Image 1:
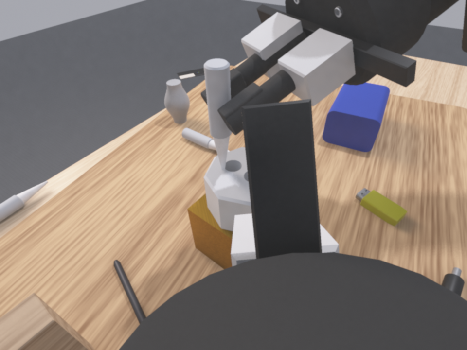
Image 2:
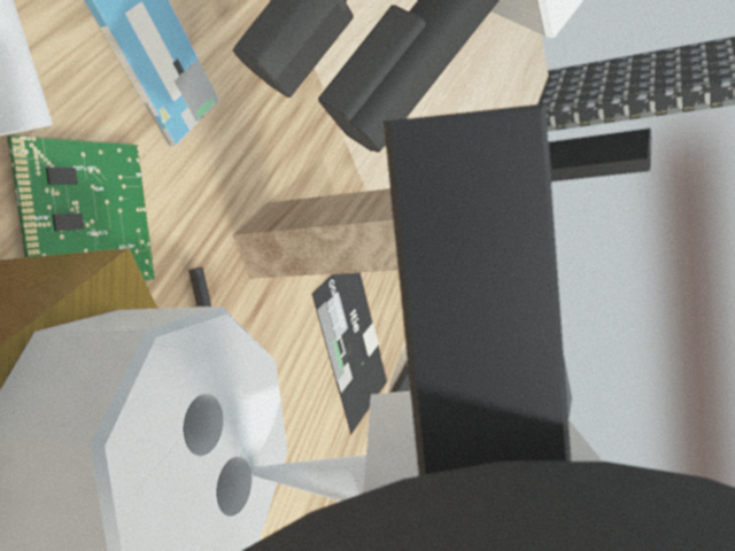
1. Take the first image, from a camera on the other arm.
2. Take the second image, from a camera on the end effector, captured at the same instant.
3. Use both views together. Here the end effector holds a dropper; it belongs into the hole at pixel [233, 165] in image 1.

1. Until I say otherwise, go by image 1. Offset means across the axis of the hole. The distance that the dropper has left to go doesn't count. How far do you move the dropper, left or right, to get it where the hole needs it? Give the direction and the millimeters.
6.8 mm right

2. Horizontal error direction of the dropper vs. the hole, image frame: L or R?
L

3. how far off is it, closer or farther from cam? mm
closer, 3.2 mm

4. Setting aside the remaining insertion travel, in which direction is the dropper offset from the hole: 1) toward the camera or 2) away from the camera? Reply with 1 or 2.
1

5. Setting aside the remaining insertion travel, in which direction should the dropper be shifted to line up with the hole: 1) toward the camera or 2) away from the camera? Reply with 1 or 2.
2
